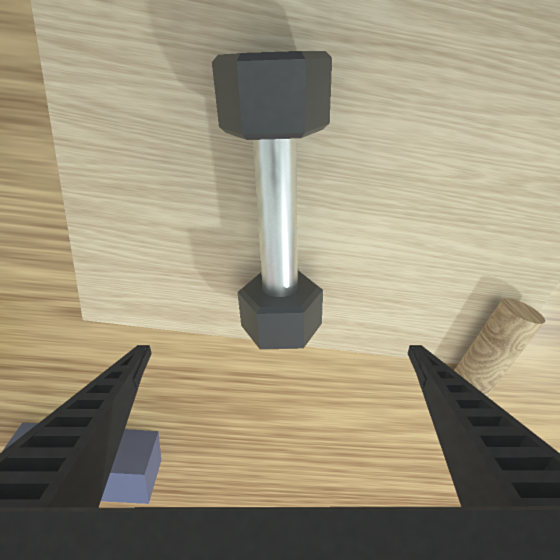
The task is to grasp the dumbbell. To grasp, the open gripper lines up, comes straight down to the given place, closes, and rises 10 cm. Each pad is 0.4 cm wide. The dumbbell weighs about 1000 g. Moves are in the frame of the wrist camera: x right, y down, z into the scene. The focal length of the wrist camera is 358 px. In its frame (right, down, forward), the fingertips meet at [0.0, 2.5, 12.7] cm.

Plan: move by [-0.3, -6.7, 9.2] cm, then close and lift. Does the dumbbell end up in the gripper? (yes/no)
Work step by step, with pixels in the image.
Open fingertips: [200, 210] and [349, 210]
Their height above the table: 2.3 cm
Way in: clear.
The fingers overlap it by 1.4 cm from their tips.
Width at the pads: 2.3 cm
Once gripped, the pads press on it head-on.
Weight: about 1000 g
Center of mass: [277, 218], 0.4 cm horizontally from the middle of where it's gripped
The pads can hold that.
Answer: yes

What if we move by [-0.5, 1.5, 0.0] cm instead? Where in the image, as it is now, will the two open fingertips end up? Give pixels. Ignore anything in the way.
[137, 391] and [395, 391]

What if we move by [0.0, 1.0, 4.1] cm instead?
[182, 353] and [376, 353]

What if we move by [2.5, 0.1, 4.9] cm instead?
[238, 332] and [424, 332]

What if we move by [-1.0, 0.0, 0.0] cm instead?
[122, 349] and [379, 349]
